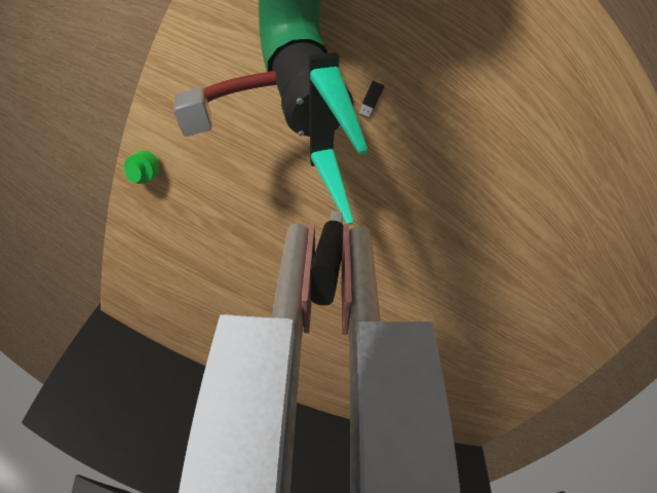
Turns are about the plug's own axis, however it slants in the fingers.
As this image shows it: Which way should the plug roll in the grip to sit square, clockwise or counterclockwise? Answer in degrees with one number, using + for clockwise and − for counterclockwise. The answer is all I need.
0
